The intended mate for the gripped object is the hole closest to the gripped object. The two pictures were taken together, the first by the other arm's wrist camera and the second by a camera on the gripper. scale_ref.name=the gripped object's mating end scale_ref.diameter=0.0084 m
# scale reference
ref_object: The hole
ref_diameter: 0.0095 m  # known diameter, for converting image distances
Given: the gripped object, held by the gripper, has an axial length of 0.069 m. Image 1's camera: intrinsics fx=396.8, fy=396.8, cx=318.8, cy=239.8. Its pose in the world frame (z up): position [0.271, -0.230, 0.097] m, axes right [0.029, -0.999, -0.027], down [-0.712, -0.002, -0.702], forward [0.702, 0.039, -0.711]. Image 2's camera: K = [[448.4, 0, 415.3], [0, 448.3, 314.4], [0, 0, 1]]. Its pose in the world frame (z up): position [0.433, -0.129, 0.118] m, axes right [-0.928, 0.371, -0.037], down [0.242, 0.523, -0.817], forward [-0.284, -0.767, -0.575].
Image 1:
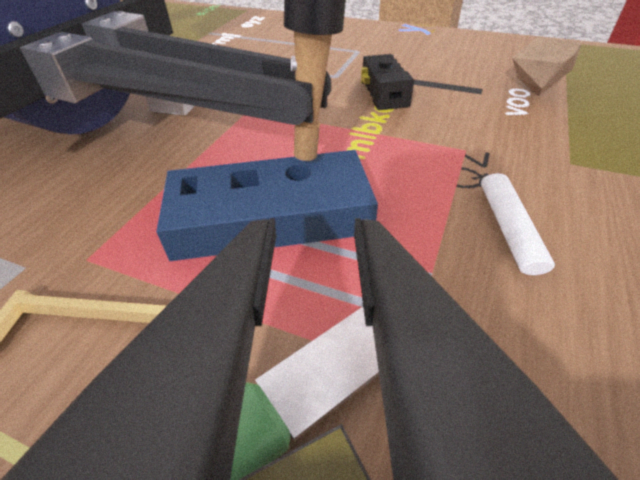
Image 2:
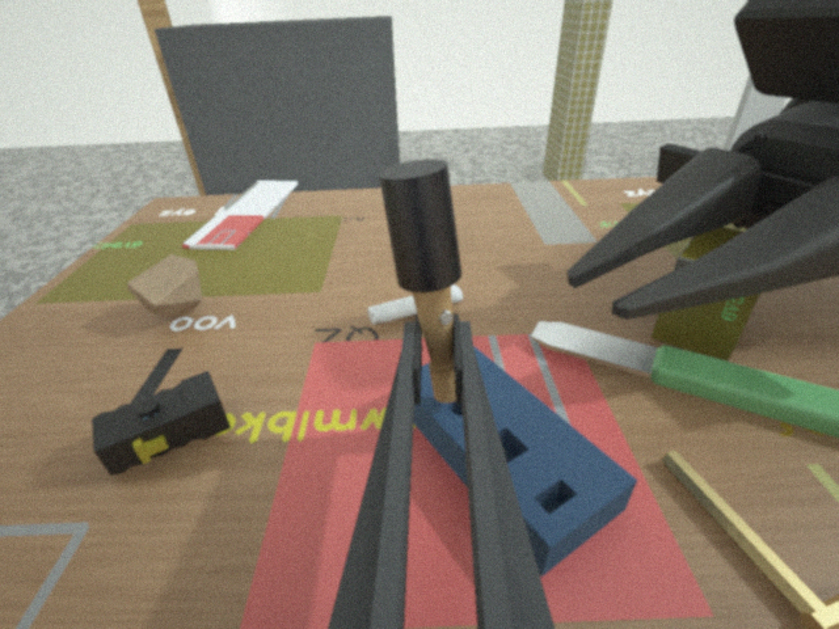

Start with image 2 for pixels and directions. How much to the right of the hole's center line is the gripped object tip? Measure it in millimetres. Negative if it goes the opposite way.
-5.1
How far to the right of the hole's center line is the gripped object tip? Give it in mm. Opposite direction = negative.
-5.1
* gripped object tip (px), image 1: (305, 155)
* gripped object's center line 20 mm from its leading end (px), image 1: (308, 98)
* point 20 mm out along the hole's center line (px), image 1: (294, 120)
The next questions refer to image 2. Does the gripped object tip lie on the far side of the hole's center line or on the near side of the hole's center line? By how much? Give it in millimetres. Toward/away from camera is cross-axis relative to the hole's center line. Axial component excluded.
0.2 mm to the far side
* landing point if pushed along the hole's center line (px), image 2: (447, 403)
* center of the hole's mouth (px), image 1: (298, 172)
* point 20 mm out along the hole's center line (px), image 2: (465, 356)
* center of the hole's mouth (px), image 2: (463, 404)
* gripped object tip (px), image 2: (447, 394)
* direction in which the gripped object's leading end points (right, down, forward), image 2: [0.15, 0.84, 0.51]
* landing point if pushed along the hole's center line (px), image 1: (306, 165)
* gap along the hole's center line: 4.3 mm
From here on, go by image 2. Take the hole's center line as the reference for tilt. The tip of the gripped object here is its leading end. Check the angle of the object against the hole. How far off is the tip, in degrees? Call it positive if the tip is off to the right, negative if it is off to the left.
+6.9°
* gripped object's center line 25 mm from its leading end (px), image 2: (437, 326)
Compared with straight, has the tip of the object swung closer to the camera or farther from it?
closer
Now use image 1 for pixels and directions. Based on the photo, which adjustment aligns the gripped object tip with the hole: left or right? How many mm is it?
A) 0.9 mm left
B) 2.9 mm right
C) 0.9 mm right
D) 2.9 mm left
D
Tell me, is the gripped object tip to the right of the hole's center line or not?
yes
